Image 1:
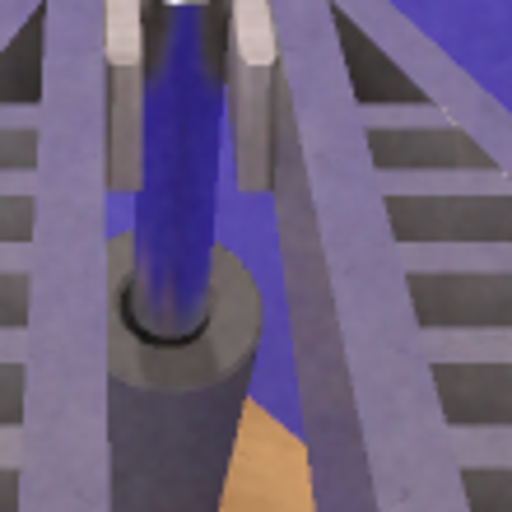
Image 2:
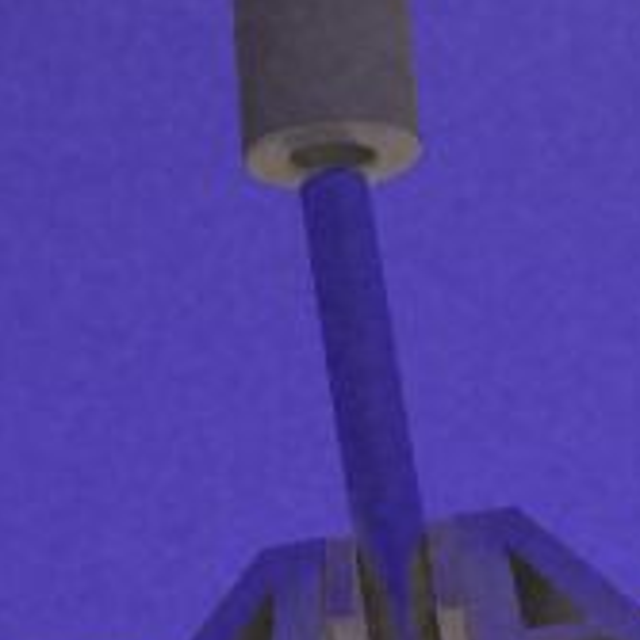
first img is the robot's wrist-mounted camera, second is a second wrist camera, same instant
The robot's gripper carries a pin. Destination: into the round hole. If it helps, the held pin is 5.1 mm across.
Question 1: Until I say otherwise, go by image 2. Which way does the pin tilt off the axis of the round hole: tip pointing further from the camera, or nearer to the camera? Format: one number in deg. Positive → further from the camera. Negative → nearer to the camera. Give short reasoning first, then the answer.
If it were straight, the pin would be seen about 69° from end-on
It's seen about 64° from end-on
Its back end leans 69 - 64 = 5° nearer to the camera, so its tip points further from the camera
Answer: 5
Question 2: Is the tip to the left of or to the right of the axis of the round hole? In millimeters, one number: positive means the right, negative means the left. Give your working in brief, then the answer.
Tip at [333, 182], round hole at [332, 160]
Gap along the axis ≈ 2.4 mm
Pushed straight in, it lands at [330, 152]
Its miss has a component of 1.0 px to the left
Scale that way ≈ 13.47 px/mm
Offset = 1.0 / 13.47 = 0.1 mm
Answer: -0.1
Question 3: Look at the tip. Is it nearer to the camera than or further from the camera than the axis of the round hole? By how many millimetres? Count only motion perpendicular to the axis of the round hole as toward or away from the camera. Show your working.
Image 2: tip at [333, 182], round hole at [332, 160]
Image 1: tip at [170, 305], round hole at [166, 304]
Let g be the gap along the axis, d the offset away from image 2's camera, and s the offset to the right in image 2
s ≈ -0.1 mm
In image 2 it looks 1.6 mm out along the axis: 0.93 g + 0.36 d = 1.6
In image 1 it looks 0.0 mm out along the axis: 0.56 g + 0.82 d - 0.09 s = 0.0
Solving: g = 2.3 mm, d = -1.6 mm
Answer: 1.6 mm nearer
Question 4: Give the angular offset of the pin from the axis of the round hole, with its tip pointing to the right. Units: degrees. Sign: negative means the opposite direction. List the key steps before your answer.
Tip at [333, 182]
30 mm back along its center line: [394, 565]
If it were straight, that would be at [361, 579]
The difference has a component of 33.7 px to the right
At about 14.18 px/mm, that's 33.7 / 14.18 = 2.4 mm
Its back end leans asin(2.4 / 30) = 5° that way, so its tip points to the left
Answer: -5
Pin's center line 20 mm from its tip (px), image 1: [177, 150]
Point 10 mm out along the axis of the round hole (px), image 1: [182, 219]
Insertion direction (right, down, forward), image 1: [-0.09, 0.63, 0.77]
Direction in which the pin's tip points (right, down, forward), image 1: [0.00, 0.56, 0.83]
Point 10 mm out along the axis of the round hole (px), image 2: [341, 287]
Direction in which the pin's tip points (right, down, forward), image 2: [-0.14, -0.95, 0.29]
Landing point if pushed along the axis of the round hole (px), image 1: [166, 324]
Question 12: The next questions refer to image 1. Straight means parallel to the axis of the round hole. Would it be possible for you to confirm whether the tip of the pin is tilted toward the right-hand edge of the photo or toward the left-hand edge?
It is tilted toward the right-hand edge.
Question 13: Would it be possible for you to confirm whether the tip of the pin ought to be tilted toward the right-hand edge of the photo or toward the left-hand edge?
It ought to be tilted toward the left-hand edge.
